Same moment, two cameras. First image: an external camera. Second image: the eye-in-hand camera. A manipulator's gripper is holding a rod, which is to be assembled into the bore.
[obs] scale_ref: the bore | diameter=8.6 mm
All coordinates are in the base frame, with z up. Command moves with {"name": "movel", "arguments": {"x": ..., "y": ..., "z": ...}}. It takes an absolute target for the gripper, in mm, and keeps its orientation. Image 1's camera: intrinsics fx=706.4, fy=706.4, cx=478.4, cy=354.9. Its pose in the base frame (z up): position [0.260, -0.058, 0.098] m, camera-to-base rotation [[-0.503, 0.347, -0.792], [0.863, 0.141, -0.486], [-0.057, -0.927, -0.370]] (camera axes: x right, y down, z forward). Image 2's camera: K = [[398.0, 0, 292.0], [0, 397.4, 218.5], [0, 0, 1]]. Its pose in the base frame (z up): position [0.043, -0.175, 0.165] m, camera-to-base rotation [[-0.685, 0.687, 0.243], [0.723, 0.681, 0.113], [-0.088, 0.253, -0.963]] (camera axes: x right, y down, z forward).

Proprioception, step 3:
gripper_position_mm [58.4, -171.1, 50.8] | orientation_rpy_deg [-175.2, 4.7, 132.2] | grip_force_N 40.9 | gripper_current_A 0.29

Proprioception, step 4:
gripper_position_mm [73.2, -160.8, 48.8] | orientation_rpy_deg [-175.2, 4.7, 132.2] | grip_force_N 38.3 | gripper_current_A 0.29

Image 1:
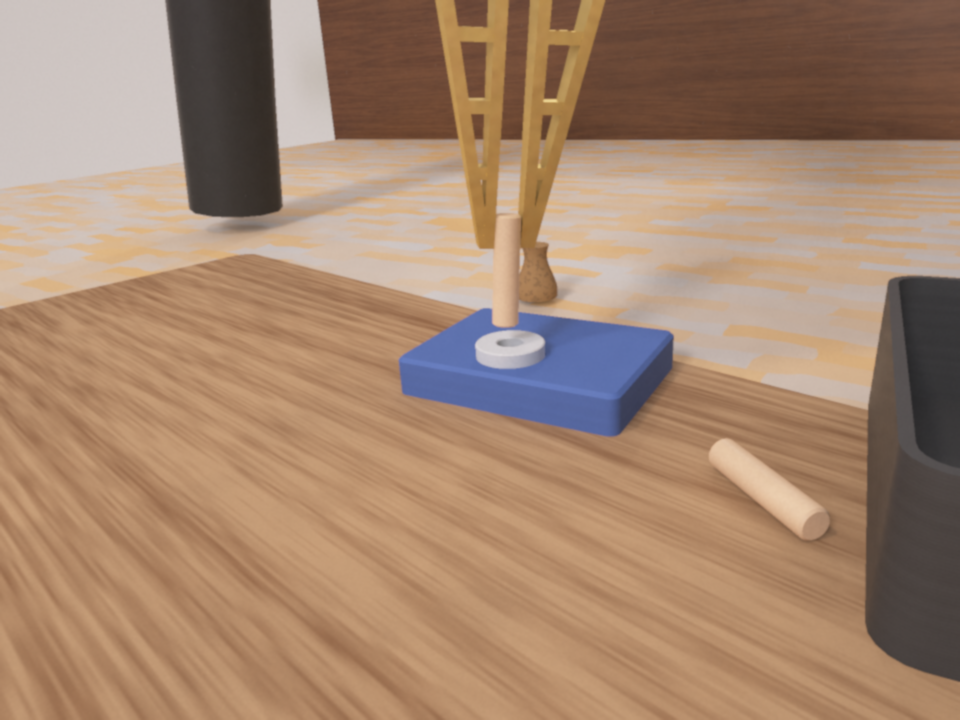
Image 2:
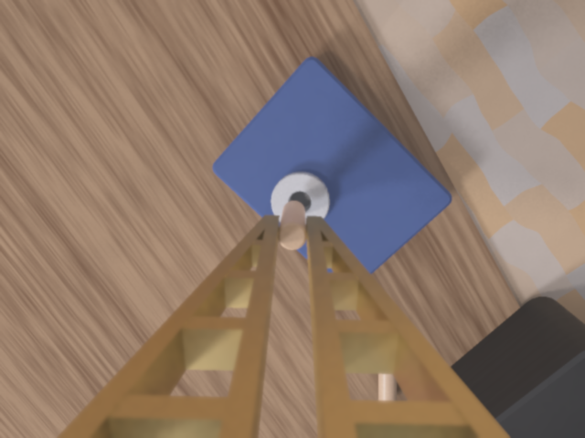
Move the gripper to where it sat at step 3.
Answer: {"name": "movel", "arguments": {"x": 58.4, "y": -171.1, "z": 50.8}}

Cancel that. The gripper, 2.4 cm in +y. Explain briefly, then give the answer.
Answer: Now at [73.2, -160.8, 48.8]
Move by [0.0, 24.0, 0.0]
x: 73.2 + 0.0 = 73.2
y: -160.8 + 24.0 = -136.8
z: 48.8 + 0.0 = 48.8
Answer: {"name": "movel", "arguments": {"x": 73.2, "y": -136.8, "z": 48.8}}
